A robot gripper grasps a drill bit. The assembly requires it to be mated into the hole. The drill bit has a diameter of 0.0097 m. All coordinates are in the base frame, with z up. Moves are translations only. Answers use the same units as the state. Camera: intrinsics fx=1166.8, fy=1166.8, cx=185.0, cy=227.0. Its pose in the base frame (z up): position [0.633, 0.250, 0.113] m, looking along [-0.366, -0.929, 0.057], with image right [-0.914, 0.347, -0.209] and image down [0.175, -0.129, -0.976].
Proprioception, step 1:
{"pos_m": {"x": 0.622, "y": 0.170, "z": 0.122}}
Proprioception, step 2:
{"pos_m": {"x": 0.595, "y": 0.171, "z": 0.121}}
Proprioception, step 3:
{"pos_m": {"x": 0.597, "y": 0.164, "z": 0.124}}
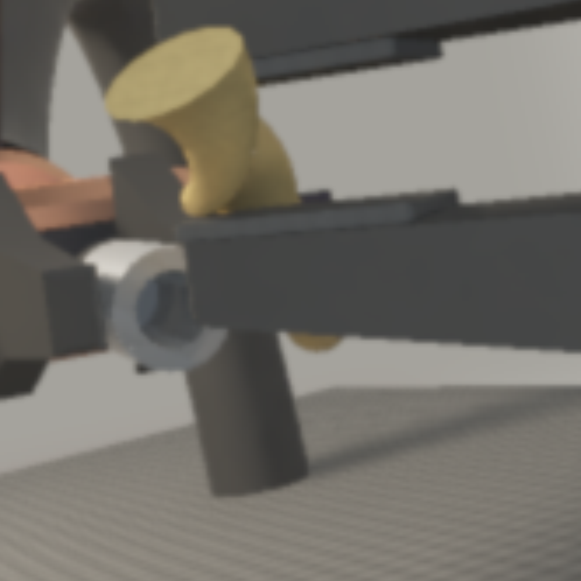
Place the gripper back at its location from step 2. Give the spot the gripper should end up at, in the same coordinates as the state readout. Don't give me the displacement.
{"x": 0.595, "y": 0.171, "z": 0.121}

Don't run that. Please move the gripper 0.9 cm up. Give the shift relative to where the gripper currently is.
{"x": 0.000, "y": 0.000, "z": 0.009}
